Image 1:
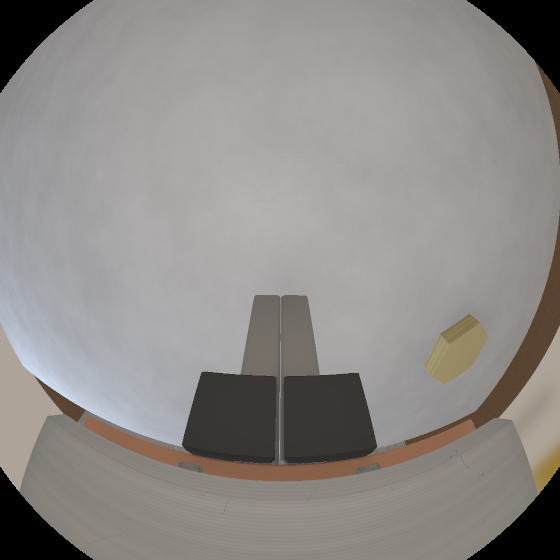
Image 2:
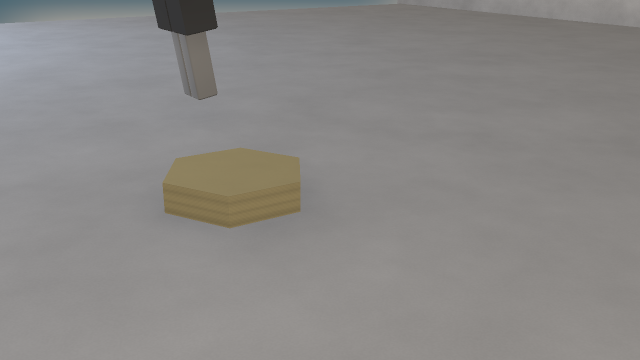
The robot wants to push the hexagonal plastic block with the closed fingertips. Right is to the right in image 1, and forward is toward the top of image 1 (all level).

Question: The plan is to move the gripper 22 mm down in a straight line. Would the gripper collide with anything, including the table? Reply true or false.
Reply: true
